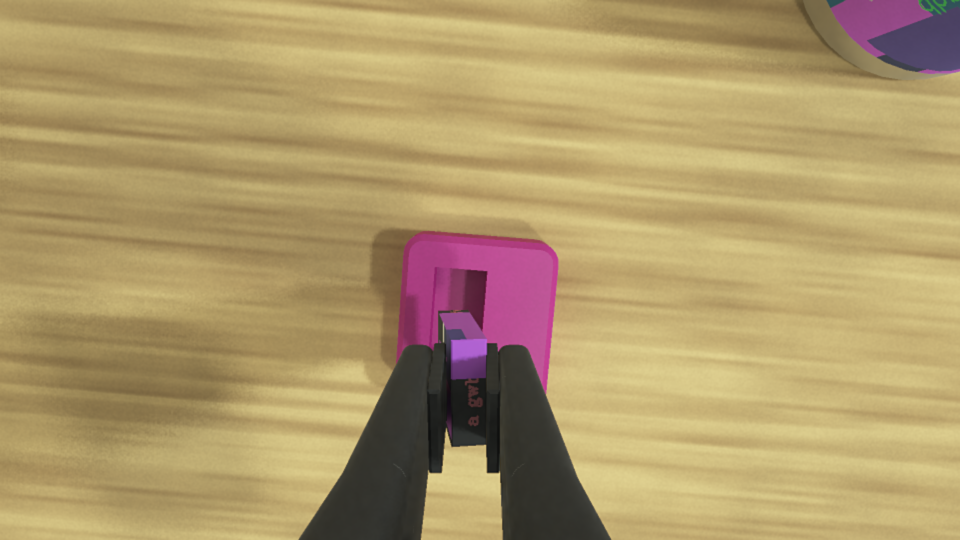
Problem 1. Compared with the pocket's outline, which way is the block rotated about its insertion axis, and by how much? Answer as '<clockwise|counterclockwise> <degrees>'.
counterclockwise 5
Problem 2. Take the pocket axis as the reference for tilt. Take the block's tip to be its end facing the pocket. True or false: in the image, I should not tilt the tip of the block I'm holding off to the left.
True
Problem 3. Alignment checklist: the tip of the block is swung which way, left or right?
left
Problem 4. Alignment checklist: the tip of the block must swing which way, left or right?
right
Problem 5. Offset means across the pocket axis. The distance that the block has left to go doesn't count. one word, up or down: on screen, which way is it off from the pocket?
down
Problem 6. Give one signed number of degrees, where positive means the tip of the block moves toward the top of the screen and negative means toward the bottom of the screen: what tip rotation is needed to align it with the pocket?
-2
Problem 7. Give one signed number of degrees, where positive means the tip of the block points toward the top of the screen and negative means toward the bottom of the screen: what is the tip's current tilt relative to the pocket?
2
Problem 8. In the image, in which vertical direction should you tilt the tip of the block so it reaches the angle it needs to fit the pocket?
Down
